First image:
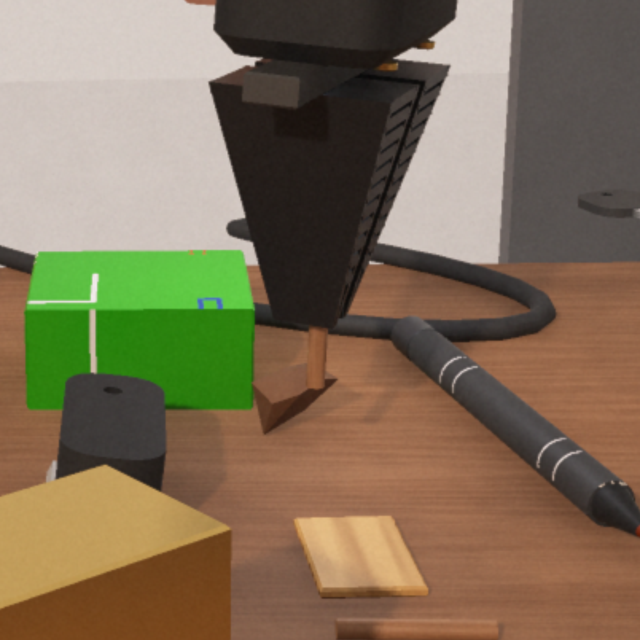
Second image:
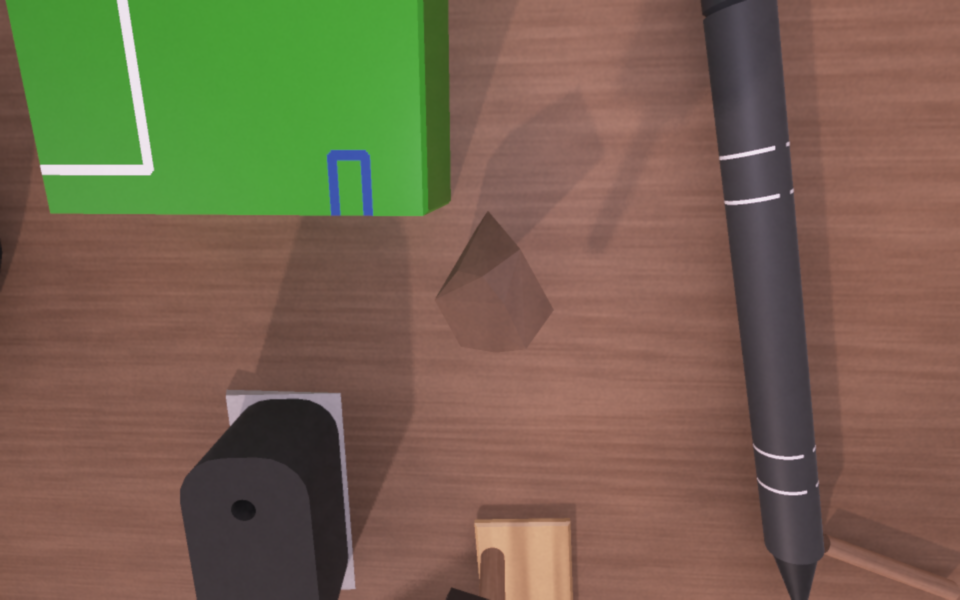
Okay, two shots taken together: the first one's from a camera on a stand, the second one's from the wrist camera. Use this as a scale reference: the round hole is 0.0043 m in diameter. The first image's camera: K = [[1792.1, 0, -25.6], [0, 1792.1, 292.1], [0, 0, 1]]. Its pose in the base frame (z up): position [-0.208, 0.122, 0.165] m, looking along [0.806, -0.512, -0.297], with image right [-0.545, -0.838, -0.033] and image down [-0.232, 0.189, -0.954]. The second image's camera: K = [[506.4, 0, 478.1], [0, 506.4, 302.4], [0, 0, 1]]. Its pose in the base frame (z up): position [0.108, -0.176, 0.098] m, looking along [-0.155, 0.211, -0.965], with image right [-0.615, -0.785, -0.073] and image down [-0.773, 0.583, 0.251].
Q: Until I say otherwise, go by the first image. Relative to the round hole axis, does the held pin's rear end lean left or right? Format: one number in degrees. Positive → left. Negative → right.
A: 5
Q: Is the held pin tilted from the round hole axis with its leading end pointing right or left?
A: right
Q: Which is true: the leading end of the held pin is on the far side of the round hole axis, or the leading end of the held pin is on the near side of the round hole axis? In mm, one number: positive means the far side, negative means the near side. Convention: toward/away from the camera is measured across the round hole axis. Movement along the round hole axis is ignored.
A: -1.1
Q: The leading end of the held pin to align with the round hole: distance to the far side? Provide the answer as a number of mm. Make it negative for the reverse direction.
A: 1.1
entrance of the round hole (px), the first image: [112, 390]
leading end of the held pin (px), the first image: [315, 385]
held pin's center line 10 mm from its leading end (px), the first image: [317, 342]
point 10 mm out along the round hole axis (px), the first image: [117, 348]
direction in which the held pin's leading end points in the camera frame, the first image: [0.00, 0.96, 0.29]
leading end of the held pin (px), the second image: [492, 557]
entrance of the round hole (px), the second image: [243, 510]
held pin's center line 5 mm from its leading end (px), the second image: [492, 581]
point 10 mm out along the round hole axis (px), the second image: [217, 551]
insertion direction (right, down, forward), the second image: [-0.04, -0.25, 0.97]
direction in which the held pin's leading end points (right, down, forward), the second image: [0.04, -0.24, 0.97]
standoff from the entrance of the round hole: 7.9 mm
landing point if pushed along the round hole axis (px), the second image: [489, 525]
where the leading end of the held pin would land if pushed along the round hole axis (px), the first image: [309, 419]
